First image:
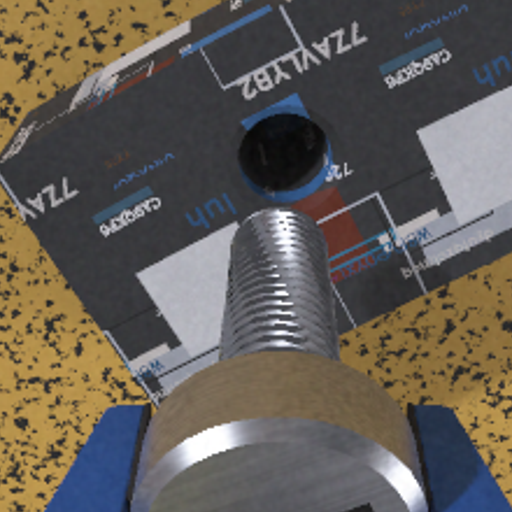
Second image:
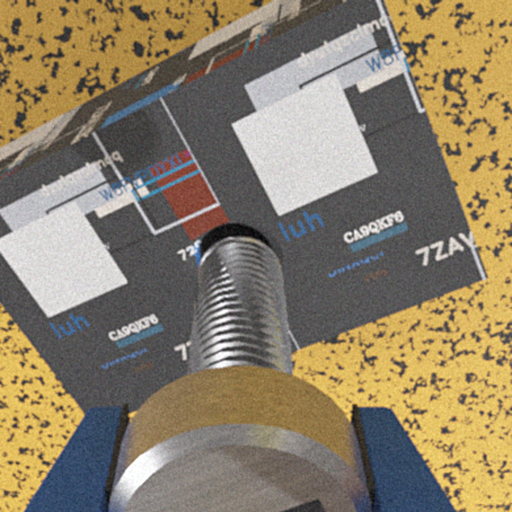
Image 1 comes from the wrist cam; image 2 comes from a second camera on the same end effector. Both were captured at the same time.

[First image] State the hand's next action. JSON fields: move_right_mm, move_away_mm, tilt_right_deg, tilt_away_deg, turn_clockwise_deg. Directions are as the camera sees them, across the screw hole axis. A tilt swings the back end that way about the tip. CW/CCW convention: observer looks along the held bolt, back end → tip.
{"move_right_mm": 4.5, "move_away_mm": -7.5, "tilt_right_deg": 5, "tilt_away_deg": -1, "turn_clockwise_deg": 0}
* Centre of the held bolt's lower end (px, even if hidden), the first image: (279, 249)
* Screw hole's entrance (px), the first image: (285, 161)
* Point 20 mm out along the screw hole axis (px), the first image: (296, 200)
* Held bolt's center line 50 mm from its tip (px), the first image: (279, 437)
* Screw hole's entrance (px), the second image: (234, 263)
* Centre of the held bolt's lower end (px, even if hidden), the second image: (240, 274)
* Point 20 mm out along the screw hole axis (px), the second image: (225, 312)
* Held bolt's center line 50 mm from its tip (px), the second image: (240, 439)
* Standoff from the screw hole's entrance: 20 mm
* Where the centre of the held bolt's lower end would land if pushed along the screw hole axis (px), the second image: (247, 227)
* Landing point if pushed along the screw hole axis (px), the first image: (270, 205)
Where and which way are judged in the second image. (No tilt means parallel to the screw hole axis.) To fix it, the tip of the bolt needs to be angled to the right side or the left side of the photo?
It needs to be angled to the right side.
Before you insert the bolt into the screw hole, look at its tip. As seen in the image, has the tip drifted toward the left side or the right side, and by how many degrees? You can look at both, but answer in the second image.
The left side, 4 degrees
